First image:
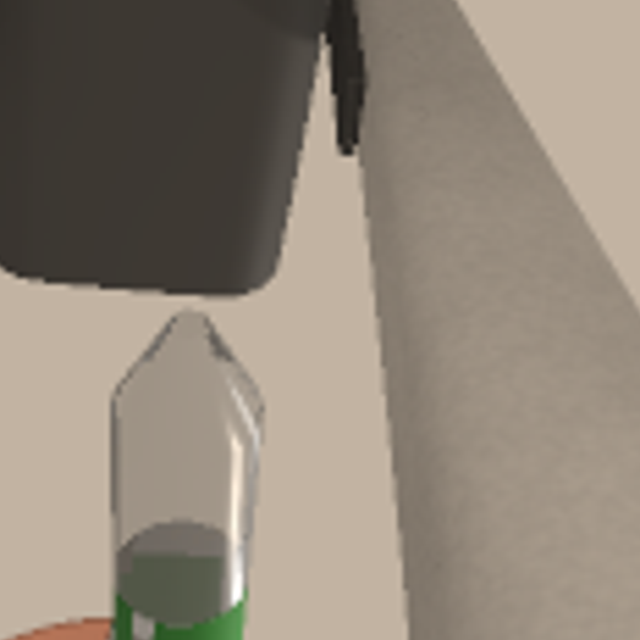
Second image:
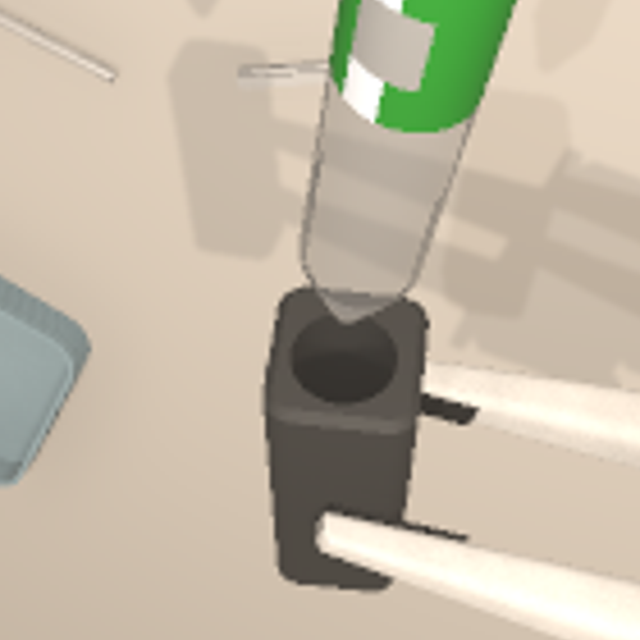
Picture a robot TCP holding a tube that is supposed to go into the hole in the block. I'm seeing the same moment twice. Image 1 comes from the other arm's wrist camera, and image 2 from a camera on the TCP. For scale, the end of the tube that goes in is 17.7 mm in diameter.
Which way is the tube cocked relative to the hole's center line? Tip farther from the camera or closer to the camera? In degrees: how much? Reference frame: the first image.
Farther, 6.7°
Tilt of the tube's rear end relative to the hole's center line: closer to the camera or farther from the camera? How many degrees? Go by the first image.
Closer, 6.7°
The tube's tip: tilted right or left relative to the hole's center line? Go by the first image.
Left
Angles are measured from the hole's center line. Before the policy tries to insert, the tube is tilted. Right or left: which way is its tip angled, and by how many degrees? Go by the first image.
Left, 4.2 degrees
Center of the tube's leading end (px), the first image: (189, 324)
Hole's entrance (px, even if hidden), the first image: (149, 191)
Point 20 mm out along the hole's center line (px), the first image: (137, 298)
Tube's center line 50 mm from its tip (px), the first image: (181, 554)
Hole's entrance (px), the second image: (344, 357)
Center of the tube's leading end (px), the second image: (346, 309)
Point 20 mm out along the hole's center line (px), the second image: (345, 290)
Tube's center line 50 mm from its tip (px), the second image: (401, 95)
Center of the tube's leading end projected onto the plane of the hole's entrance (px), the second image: (344, 387)
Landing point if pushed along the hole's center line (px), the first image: (208, 201)
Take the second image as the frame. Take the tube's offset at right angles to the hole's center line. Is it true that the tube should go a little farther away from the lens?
Yes
